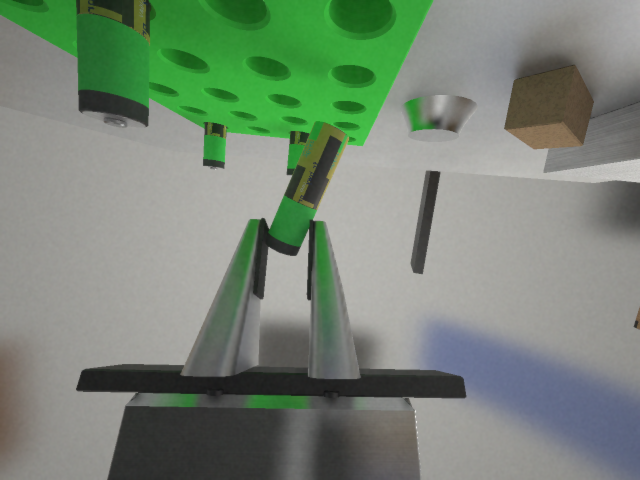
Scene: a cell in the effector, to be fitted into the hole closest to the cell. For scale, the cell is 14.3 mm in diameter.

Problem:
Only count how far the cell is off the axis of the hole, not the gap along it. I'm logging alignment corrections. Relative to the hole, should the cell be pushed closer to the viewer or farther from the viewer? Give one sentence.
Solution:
It should be pushed closer to the viewer.
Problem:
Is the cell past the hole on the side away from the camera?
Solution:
Yes
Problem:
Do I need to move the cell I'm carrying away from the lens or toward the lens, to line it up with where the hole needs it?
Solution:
I need to move it toward the lens.
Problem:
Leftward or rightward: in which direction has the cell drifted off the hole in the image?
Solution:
Leftward
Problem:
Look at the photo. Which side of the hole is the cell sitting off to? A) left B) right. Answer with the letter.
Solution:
A
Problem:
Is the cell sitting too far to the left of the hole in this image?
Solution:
Yes
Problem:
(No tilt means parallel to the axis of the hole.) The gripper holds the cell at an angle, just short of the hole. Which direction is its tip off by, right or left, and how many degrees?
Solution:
Right, 18 degrees
